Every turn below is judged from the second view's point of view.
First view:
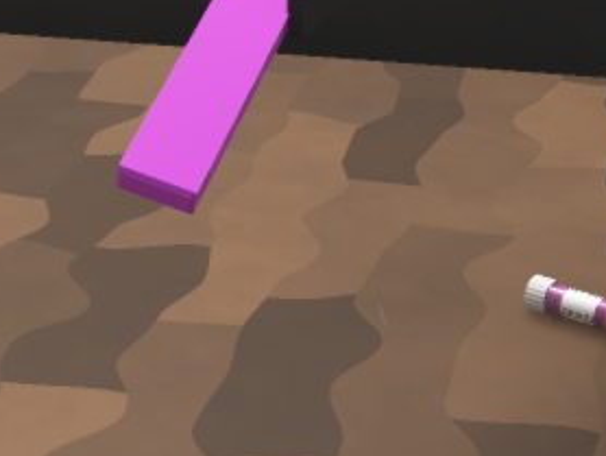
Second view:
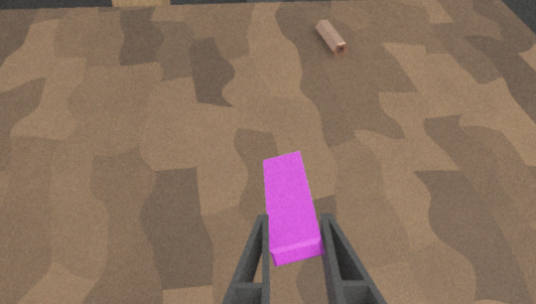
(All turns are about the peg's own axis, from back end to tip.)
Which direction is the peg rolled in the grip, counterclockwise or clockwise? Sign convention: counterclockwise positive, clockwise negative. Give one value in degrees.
14
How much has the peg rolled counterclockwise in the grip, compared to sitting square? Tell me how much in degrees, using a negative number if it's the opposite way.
14
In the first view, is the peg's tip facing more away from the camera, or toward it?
toward
